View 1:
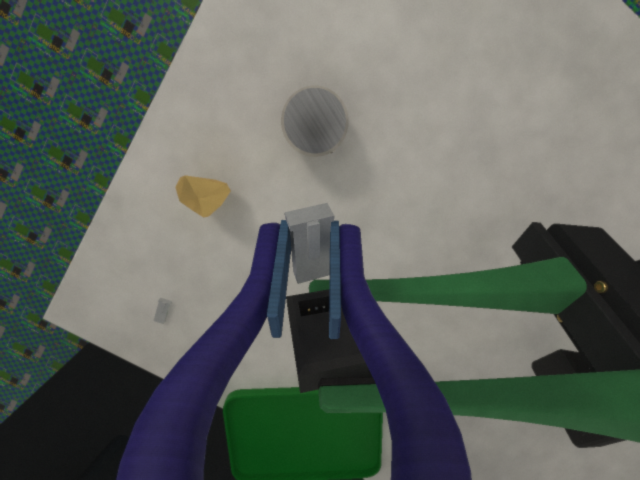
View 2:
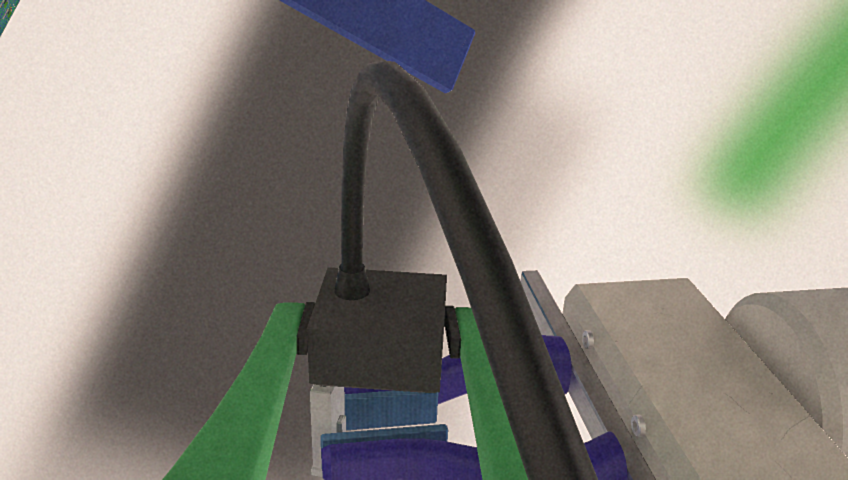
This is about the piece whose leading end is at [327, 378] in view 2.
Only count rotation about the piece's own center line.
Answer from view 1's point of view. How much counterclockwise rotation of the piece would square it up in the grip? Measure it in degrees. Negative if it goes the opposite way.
-20
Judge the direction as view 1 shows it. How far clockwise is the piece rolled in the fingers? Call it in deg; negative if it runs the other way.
-20
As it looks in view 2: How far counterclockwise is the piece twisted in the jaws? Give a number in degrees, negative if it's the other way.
-20
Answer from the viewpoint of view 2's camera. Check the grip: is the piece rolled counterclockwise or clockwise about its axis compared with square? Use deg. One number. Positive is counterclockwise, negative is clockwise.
-20
